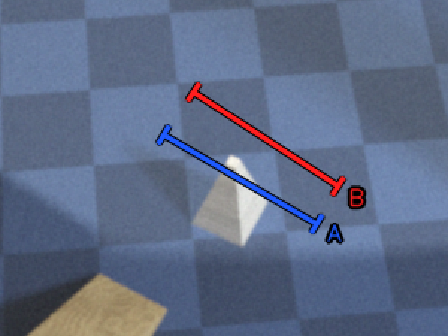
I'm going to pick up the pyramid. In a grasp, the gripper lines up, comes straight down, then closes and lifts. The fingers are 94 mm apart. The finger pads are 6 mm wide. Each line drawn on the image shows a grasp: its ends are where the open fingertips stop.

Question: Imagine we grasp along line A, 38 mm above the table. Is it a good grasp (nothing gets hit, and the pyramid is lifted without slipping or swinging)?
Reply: Yes.
